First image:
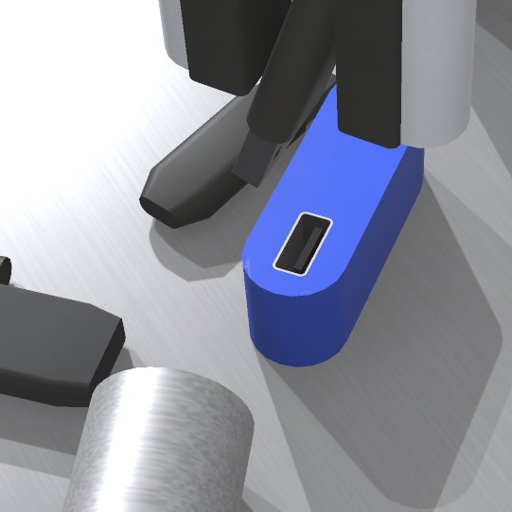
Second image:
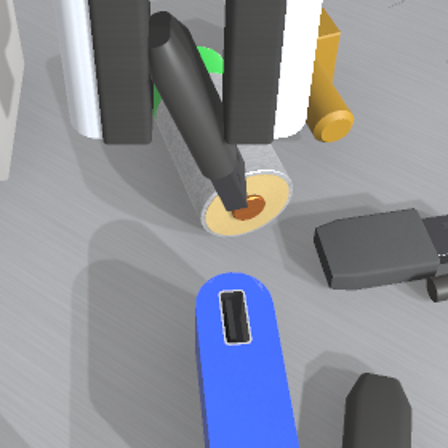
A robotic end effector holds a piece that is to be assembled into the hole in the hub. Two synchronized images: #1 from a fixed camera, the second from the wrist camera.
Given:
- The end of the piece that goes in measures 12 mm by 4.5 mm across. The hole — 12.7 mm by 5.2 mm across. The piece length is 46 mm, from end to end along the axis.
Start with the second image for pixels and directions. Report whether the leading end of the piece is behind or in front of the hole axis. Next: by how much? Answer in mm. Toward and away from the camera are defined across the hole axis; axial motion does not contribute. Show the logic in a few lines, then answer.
The second image: tip at [236, 186], hole at [234, 316]
The first image: tip at [263, 154], hole at [303, 243]
Let g be the gap along the axis, d the offset away from the second image's camera, and s the offset to the right in the second image
s ≈ -1.5 mm
In the second image it looks 25.7 mm out along the axis: 0.5 g + 0.86 d + 0.01 s = 25.7
In the first image it looks 13.5 mm out along the axis: 0.65 g - 0.62 d + 0.44 s = 13.5
Solving: g = 32.4 mm, d = 11.1 mm
Answer: Behind, 11.1 mm
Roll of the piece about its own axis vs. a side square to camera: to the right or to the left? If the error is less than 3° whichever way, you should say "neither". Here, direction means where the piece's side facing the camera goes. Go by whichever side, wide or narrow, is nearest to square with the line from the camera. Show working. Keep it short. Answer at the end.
Across its tip, its midline runs from [225, 189] to [246, 184]
Square to the camera, that would run from [226, 191] to [245, 181]
So it's rolled about 18° to the left
Answer: Left
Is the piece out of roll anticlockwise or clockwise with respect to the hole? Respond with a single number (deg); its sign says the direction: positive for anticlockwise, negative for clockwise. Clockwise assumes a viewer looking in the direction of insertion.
-5
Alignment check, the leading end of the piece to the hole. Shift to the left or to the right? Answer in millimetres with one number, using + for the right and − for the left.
+1.5
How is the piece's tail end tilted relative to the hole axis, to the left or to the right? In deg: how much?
Left, 19°
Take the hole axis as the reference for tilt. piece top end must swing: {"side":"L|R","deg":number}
{"side":"R","deg":19}
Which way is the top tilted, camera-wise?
Toward the camera.
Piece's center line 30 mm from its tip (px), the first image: [317, 29]
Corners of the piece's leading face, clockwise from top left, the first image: [269, 120], [294, 136], [257, 189], [230, 173]
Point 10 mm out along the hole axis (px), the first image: [300, 203]
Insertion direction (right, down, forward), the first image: [-0.03, 0.61, 0.79]
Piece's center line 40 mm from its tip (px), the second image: [170, 53]
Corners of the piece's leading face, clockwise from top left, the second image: [224, 166], [245, 161], [248, 208], [226, 212]
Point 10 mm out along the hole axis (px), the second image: [236, 292]
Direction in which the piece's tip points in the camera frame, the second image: [0.33, 0.67, 0.66]
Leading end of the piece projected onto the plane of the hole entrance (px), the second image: [231, 273]
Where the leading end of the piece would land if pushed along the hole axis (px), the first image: [274, 291]
